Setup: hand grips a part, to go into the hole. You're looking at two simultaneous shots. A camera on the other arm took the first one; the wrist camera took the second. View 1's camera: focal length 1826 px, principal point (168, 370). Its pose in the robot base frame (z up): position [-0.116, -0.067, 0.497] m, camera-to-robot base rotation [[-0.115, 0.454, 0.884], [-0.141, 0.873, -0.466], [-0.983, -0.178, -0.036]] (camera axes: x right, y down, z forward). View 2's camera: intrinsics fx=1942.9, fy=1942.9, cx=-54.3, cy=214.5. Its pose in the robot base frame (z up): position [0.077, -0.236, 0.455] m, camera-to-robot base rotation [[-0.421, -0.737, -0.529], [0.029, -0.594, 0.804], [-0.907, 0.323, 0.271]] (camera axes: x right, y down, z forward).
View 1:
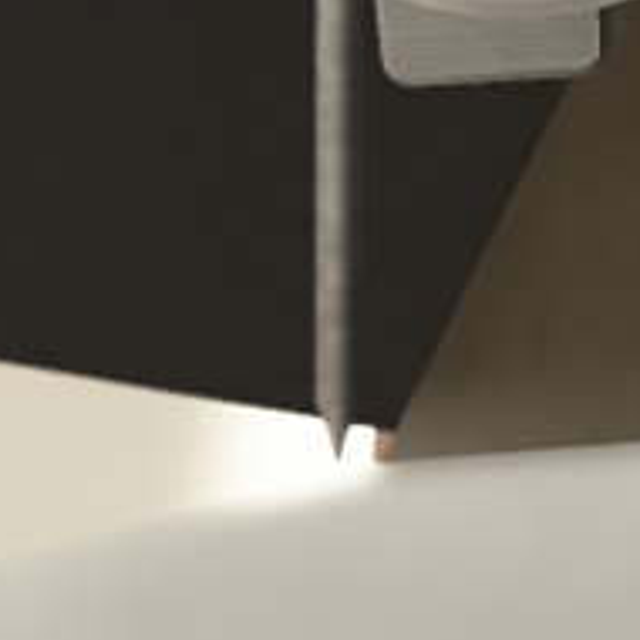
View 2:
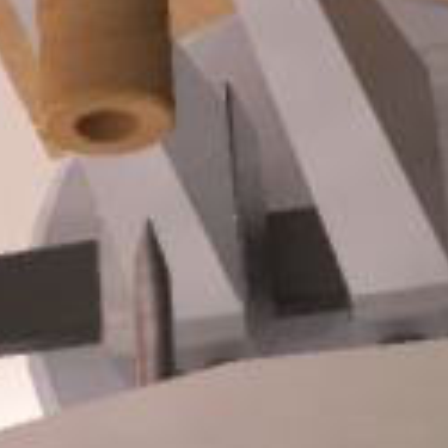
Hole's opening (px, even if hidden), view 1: (307, 550)
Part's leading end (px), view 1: (337, 464)
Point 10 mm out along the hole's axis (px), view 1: (308, 406)
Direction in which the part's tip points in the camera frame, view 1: [0.00, 1.00, 0.04]
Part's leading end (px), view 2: (147, 218)
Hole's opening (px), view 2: (107, 127)
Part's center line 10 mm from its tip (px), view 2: (155, 348)
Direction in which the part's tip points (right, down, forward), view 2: [-0.02, -0.92, 0.38]
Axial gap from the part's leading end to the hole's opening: 6.1 mm
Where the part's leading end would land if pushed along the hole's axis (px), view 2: (143, 145)
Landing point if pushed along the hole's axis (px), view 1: (337, 554)
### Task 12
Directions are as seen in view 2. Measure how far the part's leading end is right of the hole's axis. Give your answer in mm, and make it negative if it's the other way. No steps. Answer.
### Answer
2.6
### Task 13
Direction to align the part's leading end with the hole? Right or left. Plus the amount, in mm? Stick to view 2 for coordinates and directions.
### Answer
2.6 mm left
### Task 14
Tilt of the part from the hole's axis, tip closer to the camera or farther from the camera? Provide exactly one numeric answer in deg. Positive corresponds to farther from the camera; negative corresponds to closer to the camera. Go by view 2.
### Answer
-3
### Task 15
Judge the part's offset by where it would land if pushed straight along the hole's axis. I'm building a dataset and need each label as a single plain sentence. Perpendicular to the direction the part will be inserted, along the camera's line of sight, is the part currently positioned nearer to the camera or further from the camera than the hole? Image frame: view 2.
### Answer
It is positioned further from the camera.
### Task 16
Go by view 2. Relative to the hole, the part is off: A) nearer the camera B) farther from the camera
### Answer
B
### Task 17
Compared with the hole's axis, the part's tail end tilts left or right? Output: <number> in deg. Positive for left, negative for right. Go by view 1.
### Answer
0
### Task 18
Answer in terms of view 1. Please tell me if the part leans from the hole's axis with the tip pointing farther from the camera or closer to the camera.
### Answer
Farther
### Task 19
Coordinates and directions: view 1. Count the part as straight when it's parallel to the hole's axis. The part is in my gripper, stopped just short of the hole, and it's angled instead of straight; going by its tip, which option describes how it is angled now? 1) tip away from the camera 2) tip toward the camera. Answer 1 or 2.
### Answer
1
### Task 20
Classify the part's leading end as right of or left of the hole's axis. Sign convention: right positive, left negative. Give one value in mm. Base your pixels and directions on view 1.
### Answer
2.0
